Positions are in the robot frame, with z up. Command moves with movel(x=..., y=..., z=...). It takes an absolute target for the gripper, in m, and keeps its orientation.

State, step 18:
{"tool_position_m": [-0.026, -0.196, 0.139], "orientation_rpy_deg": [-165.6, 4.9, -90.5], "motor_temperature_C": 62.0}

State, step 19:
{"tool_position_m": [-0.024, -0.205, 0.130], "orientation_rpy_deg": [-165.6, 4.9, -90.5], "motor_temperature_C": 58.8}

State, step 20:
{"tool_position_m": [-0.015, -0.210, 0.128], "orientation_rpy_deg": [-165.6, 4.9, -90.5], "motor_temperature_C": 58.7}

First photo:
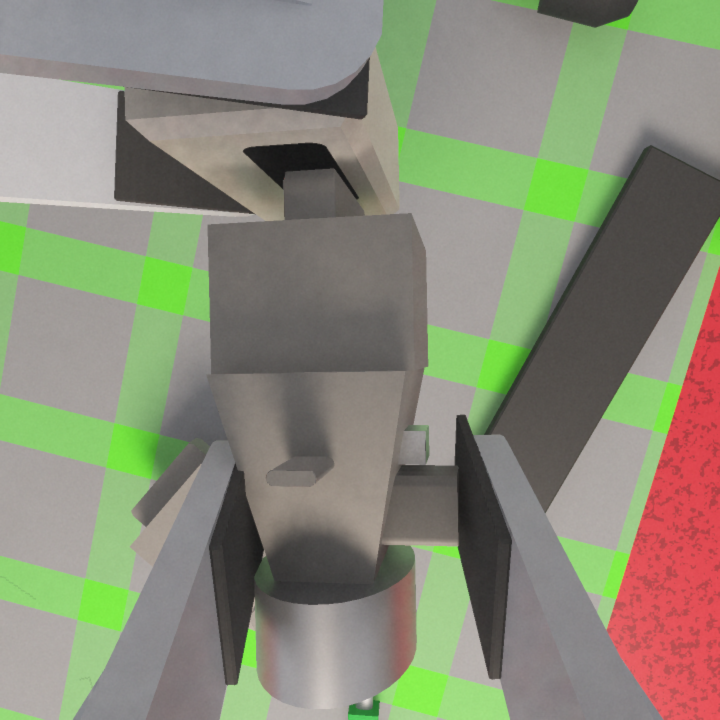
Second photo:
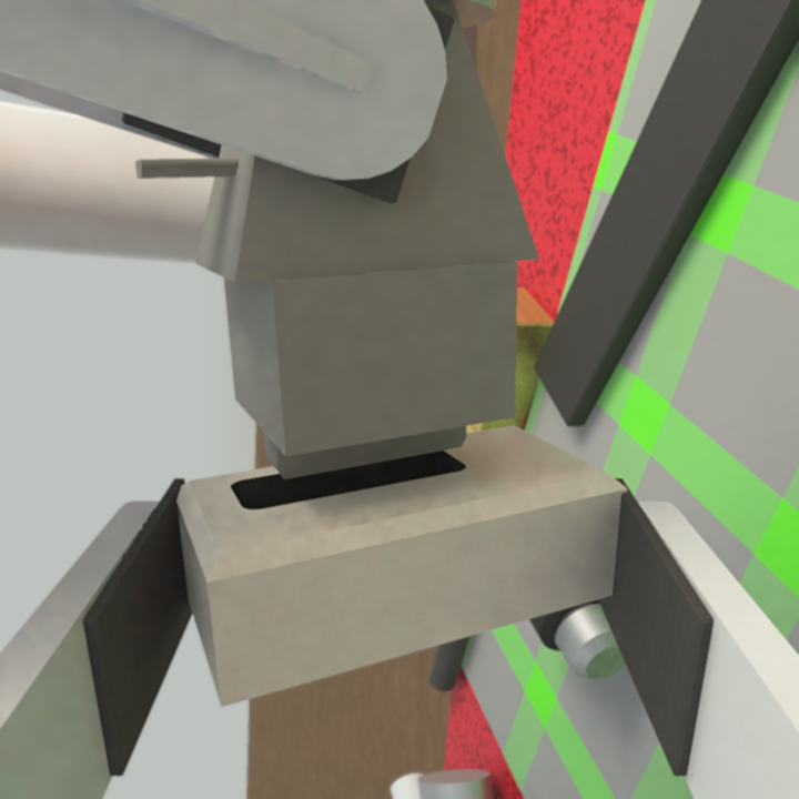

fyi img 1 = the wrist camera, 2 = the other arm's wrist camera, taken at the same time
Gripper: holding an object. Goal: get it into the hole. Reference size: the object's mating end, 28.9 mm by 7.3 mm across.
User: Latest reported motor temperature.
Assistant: 58.7 C
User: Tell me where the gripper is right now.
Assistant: [-0.015, -0.210, 0.128]
